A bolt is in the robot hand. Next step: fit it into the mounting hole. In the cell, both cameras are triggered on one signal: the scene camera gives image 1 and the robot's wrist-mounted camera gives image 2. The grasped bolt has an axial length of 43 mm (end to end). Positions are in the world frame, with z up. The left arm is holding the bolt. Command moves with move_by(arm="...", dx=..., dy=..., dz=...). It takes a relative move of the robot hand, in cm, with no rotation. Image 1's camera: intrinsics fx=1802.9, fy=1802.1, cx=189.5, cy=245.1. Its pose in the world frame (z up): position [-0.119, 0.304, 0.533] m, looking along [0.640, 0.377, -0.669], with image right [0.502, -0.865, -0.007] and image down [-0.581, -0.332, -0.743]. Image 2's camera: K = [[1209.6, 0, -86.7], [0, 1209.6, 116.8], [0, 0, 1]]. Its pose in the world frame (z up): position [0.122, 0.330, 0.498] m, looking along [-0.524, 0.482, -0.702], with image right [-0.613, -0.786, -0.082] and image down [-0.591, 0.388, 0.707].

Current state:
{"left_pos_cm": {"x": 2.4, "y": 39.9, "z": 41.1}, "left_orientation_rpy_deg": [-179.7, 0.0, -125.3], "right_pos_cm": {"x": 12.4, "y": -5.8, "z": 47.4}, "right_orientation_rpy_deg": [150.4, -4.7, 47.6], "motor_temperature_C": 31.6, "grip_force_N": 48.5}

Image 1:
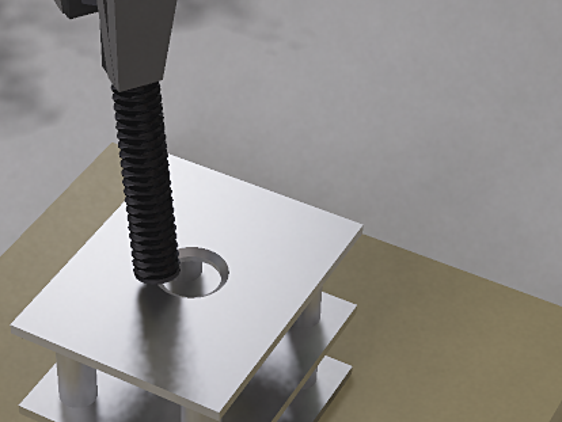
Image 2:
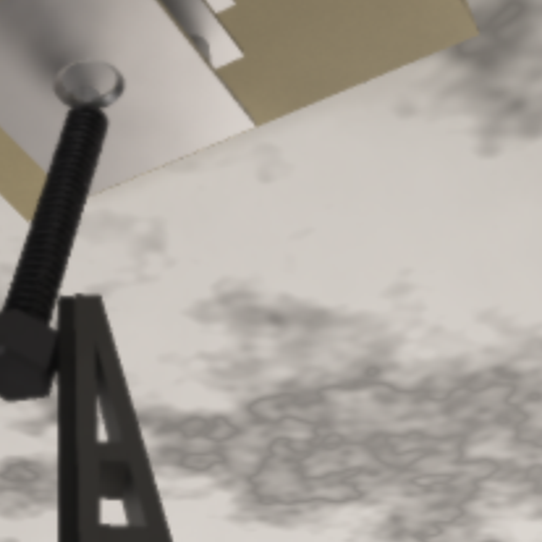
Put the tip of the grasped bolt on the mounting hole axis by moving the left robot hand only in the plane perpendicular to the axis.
move_by(arm="left", dx=0.4, dy=-0.3, dz=0.0)
